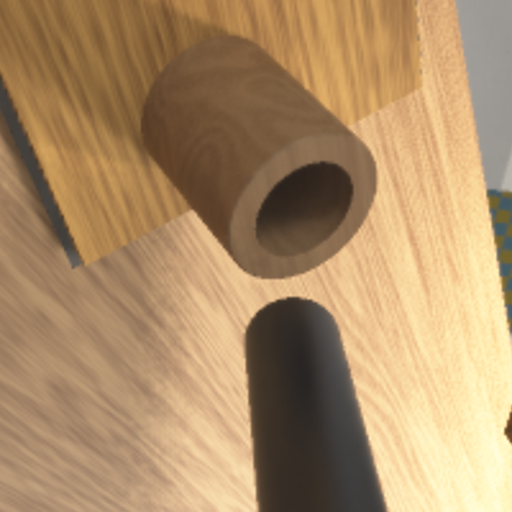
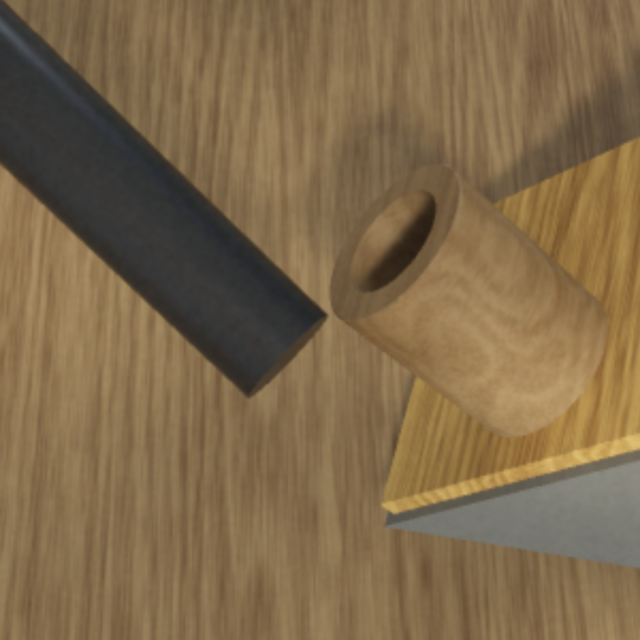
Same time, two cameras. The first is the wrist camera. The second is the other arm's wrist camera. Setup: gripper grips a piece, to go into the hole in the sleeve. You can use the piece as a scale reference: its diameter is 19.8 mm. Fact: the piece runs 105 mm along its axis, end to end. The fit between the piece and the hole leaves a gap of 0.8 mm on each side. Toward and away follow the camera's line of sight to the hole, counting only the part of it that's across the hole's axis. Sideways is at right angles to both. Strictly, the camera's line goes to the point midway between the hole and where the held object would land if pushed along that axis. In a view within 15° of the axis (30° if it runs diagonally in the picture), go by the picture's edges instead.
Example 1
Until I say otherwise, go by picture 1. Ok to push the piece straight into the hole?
No. Tilt the piece's tail end 10.2° to the right and 30.2° further from the camera, pivoting on its tip. Shift the piece 18.5 mm to the right and 20.8 mm nearer to the camera. Then push it straight in.
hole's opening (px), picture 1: [304, 210]
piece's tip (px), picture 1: [292, 341]
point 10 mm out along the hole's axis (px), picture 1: [331, 239]
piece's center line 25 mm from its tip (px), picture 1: [301, 397]
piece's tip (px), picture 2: [288, 356]
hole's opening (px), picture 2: [392, 241]
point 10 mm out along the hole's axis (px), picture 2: [350, 207]
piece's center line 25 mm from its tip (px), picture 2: [177, 251]
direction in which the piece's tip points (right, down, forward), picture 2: [0.71, 0.68, 0.16]
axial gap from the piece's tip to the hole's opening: 6.5 mm
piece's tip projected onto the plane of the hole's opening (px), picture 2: [316, 376]
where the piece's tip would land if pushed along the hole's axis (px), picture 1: [276, 322]
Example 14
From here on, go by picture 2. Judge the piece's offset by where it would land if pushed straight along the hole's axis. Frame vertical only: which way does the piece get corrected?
Toward the top
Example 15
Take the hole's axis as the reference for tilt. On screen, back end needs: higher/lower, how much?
Lower, 7.2°
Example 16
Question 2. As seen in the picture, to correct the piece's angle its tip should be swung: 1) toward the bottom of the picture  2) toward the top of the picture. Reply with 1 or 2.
2
